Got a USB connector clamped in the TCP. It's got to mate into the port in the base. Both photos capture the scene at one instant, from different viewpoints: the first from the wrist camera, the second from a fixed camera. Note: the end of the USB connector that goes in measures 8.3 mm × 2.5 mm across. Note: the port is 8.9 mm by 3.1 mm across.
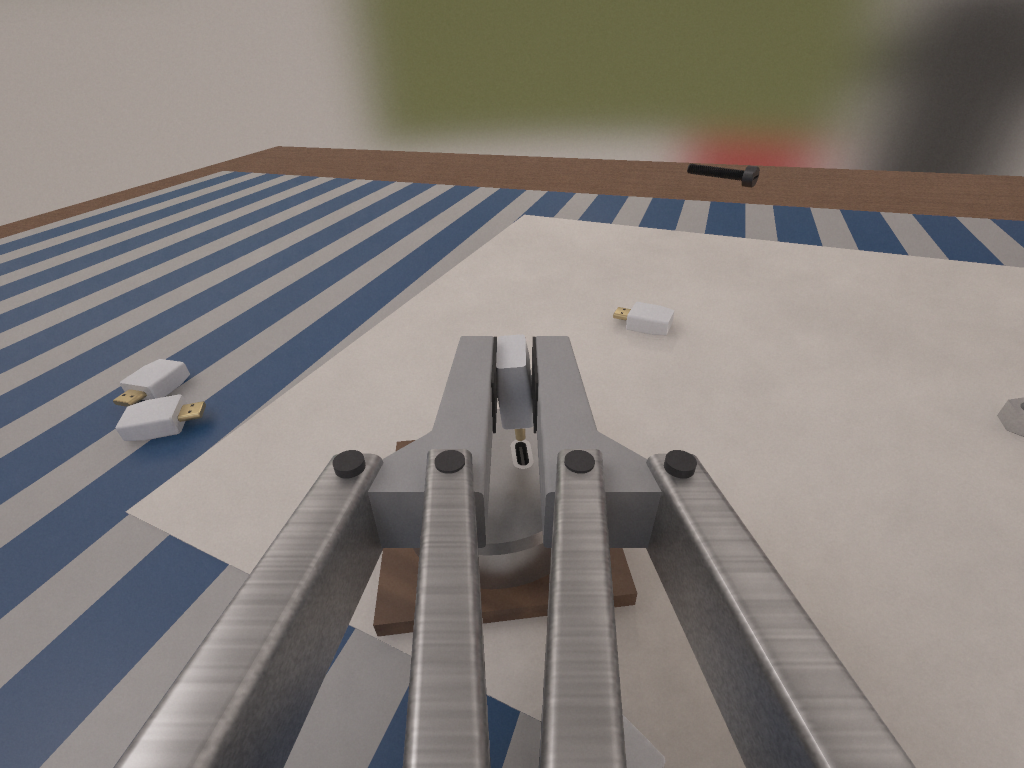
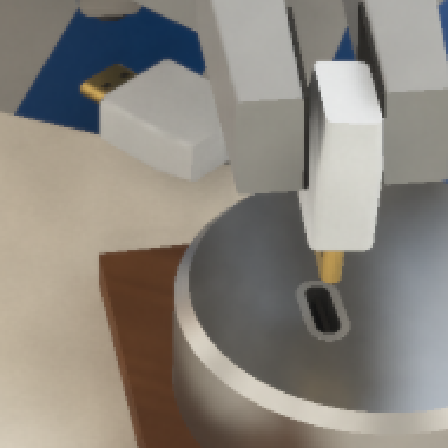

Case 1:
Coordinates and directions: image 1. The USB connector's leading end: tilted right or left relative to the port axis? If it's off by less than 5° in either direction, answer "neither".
neither
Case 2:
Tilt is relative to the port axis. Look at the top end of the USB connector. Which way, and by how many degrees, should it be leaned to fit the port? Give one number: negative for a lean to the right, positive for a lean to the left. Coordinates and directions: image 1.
-3.2°
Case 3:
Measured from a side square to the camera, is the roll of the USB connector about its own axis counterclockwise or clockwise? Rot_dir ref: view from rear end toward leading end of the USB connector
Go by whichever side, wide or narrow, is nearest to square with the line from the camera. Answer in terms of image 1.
clockwise
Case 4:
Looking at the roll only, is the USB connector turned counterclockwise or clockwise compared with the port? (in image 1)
clockwise
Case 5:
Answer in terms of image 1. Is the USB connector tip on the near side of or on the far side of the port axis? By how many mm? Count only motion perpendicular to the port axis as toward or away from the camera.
far side, 0.6 mm
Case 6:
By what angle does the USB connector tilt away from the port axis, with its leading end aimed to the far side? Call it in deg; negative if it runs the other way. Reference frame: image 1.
+1.8
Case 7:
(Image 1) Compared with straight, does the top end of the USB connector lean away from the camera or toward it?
toward
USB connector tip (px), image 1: x=520, y=430
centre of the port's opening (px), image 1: x=521, y=453
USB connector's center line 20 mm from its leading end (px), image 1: x=513, y=365
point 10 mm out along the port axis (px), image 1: x=520, y=424
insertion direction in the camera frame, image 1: [0.04, 0.80, 0.59]
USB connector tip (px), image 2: x=326, y=263
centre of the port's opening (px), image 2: x=322, y=309
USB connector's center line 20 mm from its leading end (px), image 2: x=344, y=122
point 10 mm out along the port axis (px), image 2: x=326, y=244
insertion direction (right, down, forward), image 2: [-0.04, 0.86, 0.51]
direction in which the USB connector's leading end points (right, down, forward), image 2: [-0.10, 0.88, 0.47]
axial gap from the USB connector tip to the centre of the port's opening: 7.6 mm
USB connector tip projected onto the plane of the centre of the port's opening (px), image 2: x=323, y=313
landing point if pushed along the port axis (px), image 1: x=521, y=451
